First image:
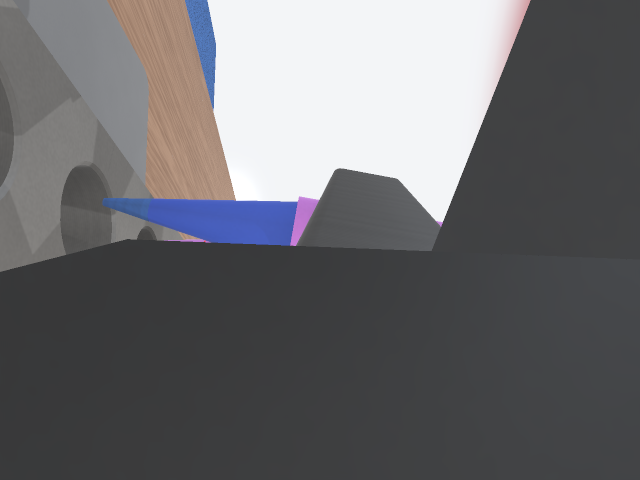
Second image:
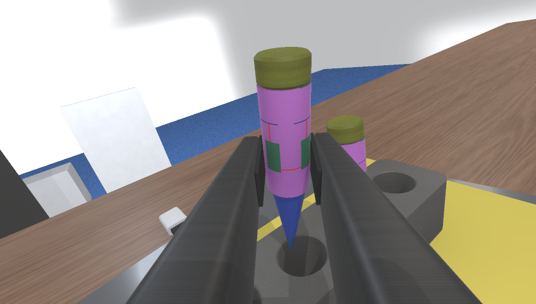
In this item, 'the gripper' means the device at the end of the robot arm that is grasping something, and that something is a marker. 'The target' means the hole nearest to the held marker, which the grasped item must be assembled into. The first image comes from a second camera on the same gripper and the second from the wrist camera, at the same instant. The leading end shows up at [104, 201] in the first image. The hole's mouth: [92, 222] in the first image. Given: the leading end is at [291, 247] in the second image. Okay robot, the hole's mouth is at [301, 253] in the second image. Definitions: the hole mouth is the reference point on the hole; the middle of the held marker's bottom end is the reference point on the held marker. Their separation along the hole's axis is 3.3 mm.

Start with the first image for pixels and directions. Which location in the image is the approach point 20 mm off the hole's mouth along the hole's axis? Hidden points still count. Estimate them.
[184, 220]
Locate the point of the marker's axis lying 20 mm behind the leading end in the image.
[195, 217]
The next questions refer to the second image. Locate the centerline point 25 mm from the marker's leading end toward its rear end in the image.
[289, 212]
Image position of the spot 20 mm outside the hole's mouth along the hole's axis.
[294, 222]
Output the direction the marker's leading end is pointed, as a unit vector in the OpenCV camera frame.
[0.08, 0.84, 0.53]
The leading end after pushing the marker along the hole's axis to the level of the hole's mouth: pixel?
[292, 252]
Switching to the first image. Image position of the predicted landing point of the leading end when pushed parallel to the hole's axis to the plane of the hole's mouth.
[88, 202]
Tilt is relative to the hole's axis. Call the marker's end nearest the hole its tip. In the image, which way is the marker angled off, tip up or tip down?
Tip up
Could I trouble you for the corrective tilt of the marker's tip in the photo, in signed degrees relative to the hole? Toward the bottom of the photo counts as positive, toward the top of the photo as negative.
+11°
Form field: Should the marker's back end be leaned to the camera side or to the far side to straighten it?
The back end should be leaned 3° to the far side.
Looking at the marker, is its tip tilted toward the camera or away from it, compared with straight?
away
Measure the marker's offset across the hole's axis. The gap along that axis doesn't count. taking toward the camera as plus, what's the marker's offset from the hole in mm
+1.3 mm
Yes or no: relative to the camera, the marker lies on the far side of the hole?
No
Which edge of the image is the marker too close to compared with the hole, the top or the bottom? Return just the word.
top
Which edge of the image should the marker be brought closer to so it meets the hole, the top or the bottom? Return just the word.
bottom
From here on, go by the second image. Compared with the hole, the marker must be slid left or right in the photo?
Right
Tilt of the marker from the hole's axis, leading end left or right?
left
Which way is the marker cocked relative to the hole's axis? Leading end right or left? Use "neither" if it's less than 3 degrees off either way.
left
